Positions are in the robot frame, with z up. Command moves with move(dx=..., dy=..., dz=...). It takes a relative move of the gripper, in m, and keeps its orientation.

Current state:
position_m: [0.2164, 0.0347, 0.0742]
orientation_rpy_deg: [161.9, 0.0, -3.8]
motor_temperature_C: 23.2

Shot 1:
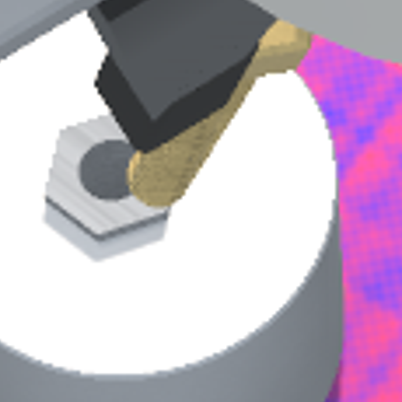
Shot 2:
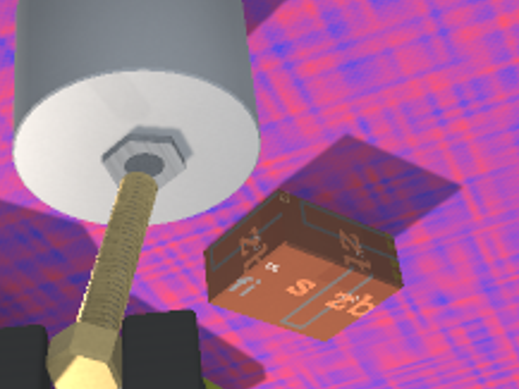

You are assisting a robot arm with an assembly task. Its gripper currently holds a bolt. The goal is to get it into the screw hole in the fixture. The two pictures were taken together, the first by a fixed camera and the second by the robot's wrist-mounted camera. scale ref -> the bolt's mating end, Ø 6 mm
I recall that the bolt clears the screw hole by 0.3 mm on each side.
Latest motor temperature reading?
23.2 C

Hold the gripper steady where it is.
move(dx=0.0000, dy=0.0000, dz=0.0000)

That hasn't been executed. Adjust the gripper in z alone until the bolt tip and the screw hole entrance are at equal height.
move(dx=0.0000, dy=0.0000, dz=-0.0103)
